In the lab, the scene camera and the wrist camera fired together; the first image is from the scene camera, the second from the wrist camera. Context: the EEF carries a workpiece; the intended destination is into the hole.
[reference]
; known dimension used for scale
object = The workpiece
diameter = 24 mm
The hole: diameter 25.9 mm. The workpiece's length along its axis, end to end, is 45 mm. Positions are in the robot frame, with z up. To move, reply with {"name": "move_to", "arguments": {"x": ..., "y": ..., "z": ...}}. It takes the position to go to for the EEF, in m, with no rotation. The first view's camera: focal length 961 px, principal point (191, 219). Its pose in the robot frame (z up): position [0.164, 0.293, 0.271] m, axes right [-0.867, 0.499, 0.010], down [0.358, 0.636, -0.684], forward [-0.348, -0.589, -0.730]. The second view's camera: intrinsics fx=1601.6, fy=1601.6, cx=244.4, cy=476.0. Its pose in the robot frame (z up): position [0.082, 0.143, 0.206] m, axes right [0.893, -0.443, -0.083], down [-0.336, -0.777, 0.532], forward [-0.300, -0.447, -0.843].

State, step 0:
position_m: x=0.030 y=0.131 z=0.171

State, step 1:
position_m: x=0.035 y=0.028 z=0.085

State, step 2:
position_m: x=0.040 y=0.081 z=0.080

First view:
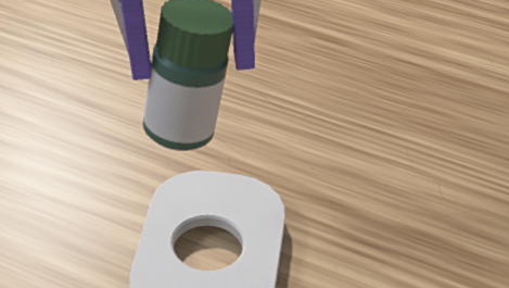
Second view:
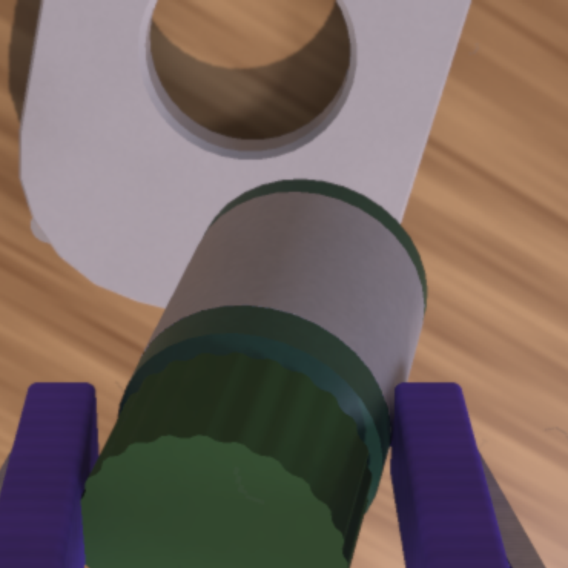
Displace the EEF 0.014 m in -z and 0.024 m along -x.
{"name": "move_to", "arguments": {"x": 0.016, "y": 0.081, "z": 0.066}}
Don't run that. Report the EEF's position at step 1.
x=0.035 y=0.028 z=0.085
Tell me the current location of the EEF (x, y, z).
x=0.040 y=0.081 z=0.080
